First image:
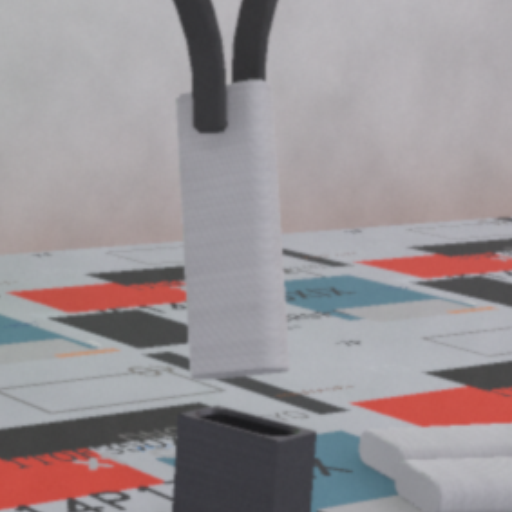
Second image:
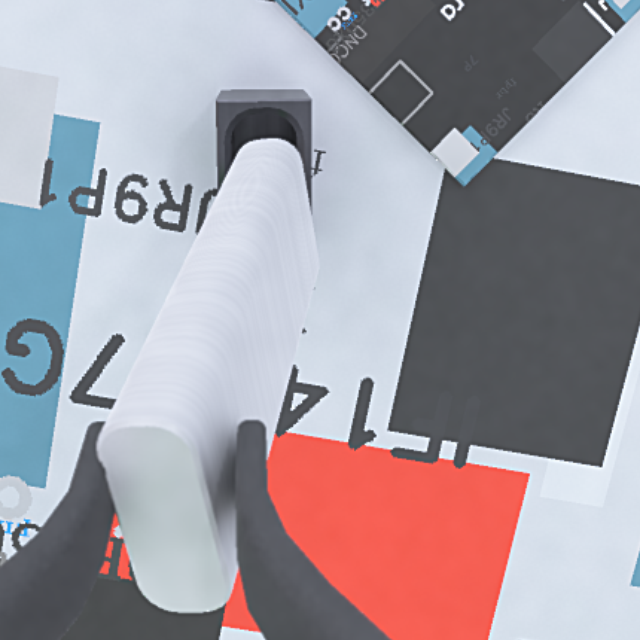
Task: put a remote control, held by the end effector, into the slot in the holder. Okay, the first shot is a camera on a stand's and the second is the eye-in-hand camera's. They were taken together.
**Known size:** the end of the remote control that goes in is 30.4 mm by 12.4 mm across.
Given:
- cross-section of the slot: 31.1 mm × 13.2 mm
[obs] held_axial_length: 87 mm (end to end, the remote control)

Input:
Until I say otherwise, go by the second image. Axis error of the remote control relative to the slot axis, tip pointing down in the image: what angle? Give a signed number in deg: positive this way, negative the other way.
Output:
-17
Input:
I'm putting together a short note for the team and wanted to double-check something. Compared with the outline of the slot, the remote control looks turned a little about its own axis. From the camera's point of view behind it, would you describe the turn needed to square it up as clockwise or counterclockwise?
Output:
Clockwise
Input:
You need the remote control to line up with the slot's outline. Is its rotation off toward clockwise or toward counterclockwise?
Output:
It's off toward counterclockwise.
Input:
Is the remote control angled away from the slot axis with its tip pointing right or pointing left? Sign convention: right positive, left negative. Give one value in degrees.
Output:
10
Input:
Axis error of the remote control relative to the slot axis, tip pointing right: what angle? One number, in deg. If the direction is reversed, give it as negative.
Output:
10
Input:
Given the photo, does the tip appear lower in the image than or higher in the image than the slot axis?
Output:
Lower
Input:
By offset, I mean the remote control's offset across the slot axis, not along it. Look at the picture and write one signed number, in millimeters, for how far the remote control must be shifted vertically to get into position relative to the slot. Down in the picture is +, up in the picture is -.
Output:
-1.8 mm
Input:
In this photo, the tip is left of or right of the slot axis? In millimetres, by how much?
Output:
Right, 2.5 mm
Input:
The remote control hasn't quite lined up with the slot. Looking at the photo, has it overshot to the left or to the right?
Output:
It has overshot to the right.
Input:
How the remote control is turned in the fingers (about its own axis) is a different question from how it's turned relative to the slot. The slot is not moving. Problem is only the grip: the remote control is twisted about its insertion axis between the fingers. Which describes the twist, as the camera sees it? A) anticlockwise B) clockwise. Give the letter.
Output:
A
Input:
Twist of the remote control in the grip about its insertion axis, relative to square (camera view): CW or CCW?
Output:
CCW
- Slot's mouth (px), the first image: (246, 422)
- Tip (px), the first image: (239, 374)
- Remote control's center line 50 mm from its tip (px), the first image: (230, 209)
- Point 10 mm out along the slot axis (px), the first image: (248, 389)
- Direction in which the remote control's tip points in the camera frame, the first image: [0.03, 0.99, -0.17]
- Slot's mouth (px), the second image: (264, 192)
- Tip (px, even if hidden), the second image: (278, 213)
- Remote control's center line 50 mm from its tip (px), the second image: (225, 359)
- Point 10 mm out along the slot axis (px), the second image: (265, 200)
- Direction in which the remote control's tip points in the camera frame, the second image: [0.17, -0.49, 0.85]
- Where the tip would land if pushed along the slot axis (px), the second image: (277, 201)
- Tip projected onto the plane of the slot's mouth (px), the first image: (236, 422)
